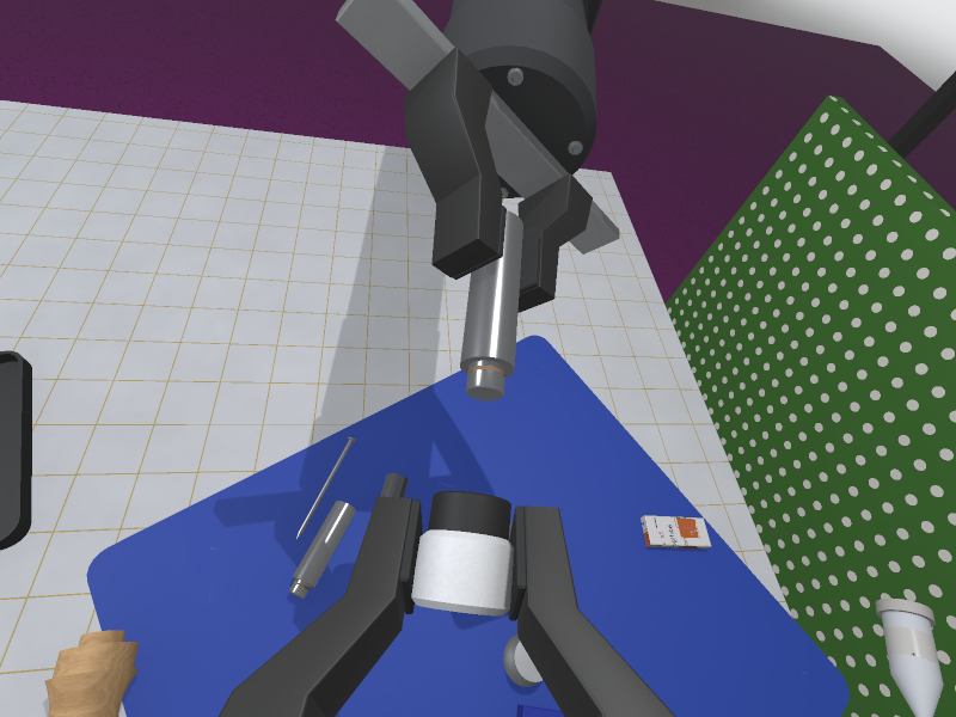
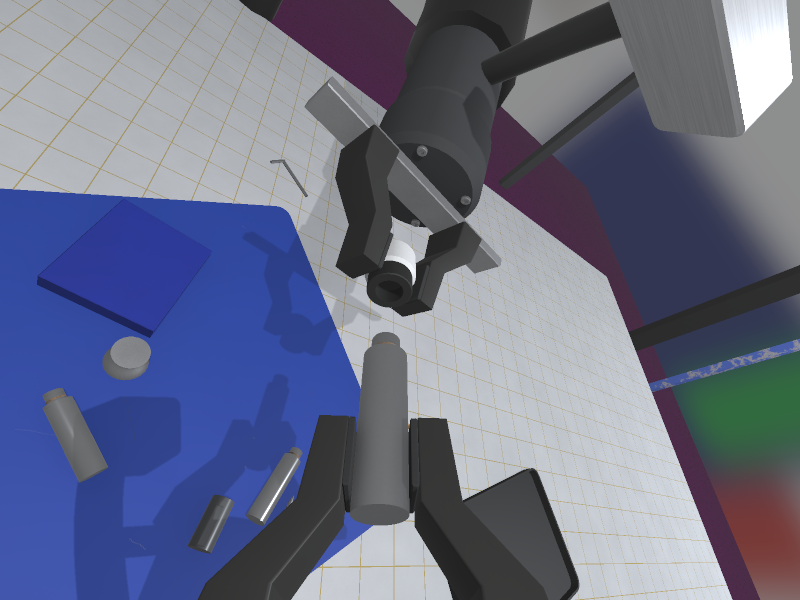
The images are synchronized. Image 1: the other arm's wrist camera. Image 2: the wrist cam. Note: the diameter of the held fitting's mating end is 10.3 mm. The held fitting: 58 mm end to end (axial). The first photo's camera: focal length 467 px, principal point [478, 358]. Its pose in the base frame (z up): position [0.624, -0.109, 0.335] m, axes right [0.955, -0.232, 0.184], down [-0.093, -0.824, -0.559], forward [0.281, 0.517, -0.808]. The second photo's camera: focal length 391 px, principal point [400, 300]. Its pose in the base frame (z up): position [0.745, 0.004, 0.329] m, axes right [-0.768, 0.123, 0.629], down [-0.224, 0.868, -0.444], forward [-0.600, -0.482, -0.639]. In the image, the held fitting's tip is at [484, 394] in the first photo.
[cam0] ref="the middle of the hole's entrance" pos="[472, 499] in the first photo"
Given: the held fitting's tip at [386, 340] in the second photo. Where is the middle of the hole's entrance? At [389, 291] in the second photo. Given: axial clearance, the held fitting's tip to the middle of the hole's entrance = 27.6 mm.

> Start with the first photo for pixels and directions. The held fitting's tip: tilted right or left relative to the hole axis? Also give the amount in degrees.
Right, 1°
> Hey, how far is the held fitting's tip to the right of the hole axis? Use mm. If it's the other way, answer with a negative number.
0.1
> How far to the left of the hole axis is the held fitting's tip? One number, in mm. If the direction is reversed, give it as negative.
-0.1
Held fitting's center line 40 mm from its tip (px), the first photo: [495, 272]
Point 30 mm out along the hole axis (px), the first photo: [485, 386]
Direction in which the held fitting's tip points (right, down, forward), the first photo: [-0.09, 0.90, -0.43]
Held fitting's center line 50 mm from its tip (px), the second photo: [380, 481]
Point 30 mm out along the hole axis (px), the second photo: [385, 346]
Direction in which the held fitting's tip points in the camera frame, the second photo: [0.00, -0.68, 0.74]
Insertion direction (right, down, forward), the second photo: [0.02, -0.67, 0.74]
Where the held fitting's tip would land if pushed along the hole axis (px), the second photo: [389, 291]
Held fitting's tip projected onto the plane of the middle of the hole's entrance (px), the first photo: [472, 499]
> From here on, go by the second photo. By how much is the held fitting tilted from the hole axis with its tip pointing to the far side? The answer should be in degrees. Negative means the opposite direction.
-1
